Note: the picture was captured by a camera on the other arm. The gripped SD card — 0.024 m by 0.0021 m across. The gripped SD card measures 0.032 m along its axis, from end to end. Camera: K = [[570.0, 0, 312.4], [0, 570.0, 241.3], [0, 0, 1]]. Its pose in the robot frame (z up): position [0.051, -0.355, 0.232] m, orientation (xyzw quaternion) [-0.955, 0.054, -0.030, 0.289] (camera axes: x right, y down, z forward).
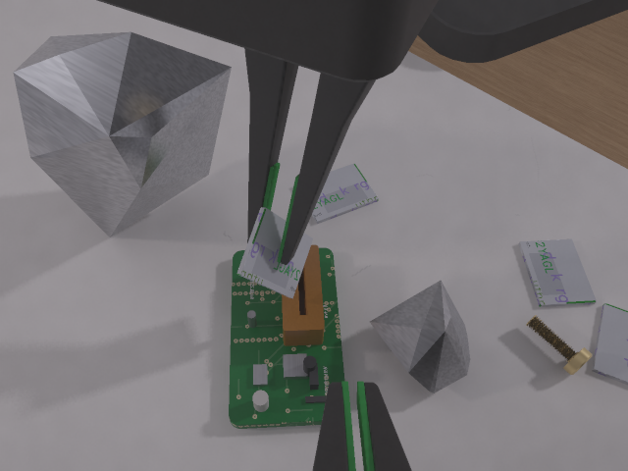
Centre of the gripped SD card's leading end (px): (301, 268)
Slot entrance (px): (301, 285)
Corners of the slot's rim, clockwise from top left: (297, 259), (303, 258), (306, 314), (299, 314)
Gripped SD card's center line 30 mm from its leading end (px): (254, 242)
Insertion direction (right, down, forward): [-0.03, 0.56, 0.83]
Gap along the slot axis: 9 mm
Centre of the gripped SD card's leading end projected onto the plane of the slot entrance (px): (300, 279)
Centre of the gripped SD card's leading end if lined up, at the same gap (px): (301, 274)
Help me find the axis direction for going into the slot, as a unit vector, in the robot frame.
[0.00, 0.00, -1.00]
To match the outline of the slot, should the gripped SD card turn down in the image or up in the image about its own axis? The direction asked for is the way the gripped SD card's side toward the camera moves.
Up
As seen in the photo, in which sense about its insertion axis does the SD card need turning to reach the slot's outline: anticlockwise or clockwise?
anticlockwise
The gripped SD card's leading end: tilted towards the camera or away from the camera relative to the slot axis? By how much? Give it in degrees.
Away, 12°
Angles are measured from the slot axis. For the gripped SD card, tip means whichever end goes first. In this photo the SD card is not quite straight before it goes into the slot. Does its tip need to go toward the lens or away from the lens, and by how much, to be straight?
Toward the lens, 12°
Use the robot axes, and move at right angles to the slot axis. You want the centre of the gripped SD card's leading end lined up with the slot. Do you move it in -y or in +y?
-y
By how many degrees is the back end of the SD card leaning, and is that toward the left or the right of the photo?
32°, toward the left.
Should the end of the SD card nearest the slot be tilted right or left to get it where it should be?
left
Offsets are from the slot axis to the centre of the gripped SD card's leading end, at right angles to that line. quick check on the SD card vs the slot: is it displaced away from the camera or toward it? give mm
away from the camera, 3 mm
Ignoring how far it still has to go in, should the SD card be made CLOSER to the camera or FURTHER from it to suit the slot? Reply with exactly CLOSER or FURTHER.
CLOSER
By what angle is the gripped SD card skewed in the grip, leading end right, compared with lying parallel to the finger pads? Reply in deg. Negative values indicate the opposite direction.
24
